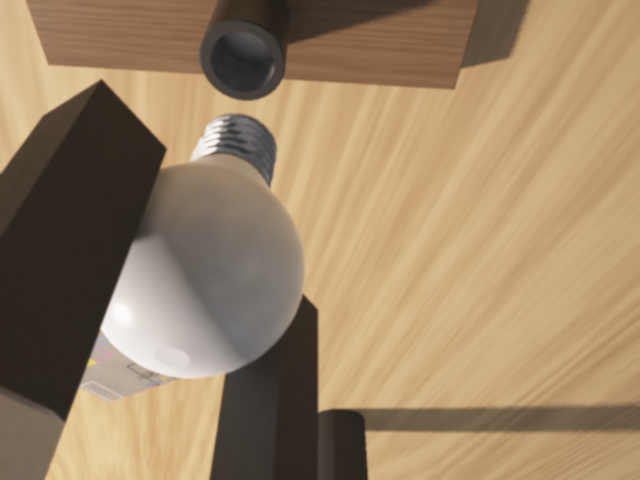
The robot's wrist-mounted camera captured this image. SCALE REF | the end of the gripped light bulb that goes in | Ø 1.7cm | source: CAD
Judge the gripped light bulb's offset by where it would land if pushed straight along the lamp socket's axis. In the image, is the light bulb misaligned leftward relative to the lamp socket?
No
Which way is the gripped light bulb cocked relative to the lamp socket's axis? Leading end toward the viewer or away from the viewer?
away
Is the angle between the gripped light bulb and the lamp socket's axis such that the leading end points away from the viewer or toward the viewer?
away
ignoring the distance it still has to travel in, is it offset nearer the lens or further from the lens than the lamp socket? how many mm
nearer the lens, 1 mm
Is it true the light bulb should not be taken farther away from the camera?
No
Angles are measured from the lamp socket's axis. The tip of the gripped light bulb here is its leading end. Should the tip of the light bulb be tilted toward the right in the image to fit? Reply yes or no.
no
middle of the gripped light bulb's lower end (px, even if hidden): [240, 145]
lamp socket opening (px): [242, 63]
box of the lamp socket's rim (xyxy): [210, 31, 273, 91]
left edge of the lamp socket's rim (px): [210, 53]
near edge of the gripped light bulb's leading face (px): [247, 115]
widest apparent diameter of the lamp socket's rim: 66 px
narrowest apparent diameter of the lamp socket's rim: 58 px
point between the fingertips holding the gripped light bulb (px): [208, 228]
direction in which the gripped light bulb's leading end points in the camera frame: [0.05, -0.68, 0.73]
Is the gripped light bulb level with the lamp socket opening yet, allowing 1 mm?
no
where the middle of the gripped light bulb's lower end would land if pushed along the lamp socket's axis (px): [256, 62]
